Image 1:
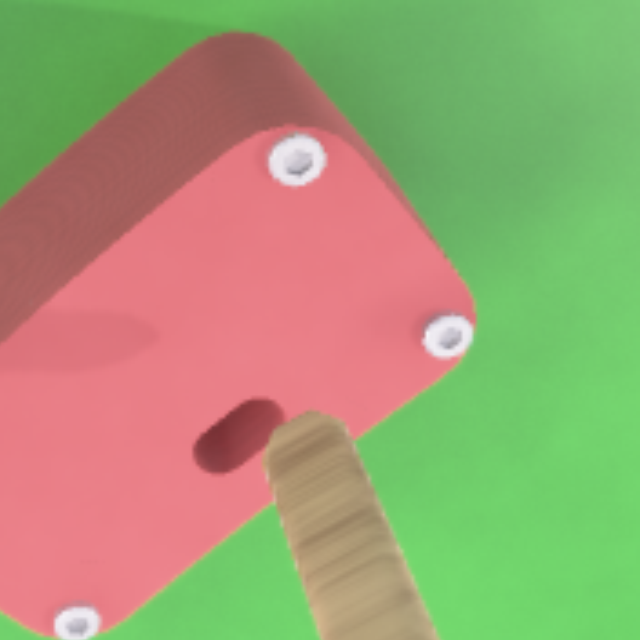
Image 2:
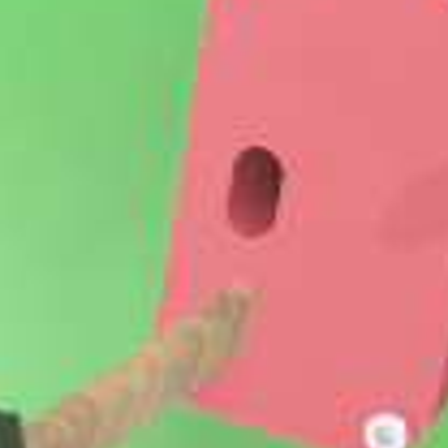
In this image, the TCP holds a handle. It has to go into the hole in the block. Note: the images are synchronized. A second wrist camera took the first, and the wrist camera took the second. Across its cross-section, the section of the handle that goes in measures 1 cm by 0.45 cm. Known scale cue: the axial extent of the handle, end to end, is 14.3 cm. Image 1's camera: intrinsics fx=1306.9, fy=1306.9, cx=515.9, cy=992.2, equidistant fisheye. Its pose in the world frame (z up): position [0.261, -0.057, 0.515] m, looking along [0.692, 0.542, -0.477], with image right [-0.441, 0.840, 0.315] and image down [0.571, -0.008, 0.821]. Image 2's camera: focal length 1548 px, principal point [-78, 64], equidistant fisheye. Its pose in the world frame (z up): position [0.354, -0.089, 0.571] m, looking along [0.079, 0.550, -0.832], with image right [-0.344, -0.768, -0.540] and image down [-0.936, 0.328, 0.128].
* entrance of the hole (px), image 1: [238, 436]
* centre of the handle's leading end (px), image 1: [297, 427]
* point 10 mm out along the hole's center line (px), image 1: [253, 481]
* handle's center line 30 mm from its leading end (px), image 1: [363, 598]
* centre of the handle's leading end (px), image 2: [243, 309]
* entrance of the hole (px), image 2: [254, 192]
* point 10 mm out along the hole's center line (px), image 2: [227, 208]
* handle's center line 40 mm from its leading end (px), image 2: [102, 413]
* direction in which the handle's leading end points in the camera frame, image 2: [0.54, -0.13, 0.83]
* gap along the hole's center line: 17.1 mm
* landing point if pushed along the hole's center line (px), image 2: [288, 276]
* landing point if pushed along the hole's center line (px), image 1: [268, 352]

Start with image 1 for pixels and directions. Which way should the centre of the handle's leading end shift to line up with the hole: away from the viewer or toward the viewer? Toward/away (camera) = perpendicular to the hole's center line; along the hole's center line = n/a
away

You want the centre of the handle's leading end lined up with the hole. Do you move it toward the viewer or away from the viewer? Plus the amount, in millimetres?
away, 10.3 mm

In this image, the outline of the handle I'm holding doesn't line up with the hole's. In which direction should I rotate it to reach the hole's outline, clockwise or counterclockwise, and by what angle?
Counterclockwise, 10°.

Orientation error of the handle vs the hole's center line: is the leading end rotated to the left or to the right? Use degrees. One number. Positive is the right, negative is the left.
0

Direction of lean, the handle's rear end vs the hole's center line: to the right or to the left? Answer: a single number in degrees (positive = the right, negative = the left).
0

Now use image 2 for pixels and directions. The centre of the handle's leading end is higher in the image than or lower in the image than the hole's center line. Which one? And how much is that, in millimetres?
lower, 10.9 mm

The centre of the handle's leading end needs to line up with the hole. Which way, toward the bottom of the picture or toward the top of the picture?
up
